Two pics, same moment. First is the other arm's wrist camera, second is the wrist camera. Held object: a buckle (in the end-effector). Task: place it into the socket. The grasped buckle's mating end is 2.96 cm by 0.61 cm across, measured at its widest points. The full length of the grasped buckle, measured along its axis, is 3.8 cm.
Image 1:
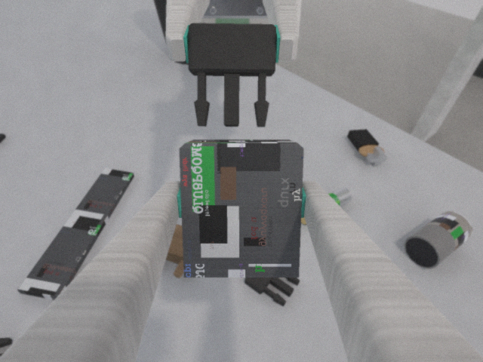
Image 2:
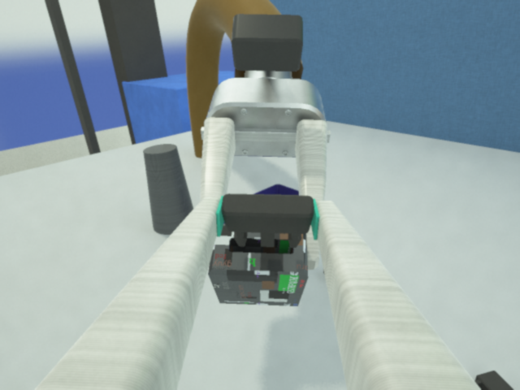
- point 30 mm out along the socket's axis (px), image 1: (238, 63)
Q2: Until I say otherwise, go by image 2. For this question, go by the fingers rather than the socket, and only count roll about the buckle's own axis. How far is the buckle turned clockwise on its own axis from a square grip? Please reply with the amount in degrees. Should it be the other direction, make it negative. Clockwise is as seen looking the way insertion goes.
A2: 0
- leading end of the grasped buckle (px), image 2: (267, 240)
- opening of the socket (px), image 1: (238, 141)
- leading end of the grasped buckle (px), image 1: (231, 126)
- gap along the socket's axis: 6.0 mm
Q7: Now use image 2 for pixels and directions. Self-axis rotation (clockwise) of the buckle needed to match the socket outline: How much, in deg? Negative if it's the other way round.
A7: 0
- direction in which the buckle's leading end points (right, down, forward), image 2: [0.02, 0.47, 0.88]
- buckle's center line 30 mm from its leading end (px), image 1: (232, 48)
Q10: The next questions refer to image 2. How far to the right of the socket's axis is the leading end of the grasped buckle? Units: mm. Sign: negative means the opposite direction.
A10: 2.9
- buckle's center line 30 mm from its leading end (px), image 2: (267, 213)
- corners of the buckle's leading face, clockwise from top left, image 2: (239, 233), (296, 235), (296, 248), (238, 246)
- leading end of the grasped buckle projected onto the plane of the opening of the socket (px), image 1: (231, 141)
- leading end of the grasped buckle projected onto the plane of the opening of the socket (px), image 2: (267, 246)
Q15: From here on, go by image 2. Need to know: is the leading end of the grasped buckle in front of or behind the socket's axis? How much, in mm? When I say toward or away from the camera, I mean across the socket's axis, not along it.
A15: in front, 0.1 mm
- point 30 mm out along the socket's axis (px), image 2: (261, 215)
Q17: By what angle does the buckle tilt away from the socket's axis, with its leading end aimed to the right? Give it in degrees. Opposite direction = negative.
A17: 1
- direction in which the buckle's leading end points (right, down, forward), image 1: [-0.01, 0.99, 0.12]
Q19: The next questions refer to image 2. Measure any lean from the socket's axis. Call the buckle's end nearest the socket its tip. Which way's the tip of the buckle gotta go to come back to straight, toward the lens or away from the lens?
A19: Toward
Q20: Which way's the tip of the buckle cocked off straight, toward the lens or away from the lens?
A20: Away
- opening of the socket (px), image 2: (261, 245)
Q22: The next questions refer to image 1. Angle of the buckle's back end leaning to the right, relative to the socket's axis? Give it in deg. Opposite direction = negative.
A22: 1
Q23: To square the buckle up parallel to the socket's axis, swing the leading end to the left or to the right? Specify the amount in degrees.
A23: right, 1°
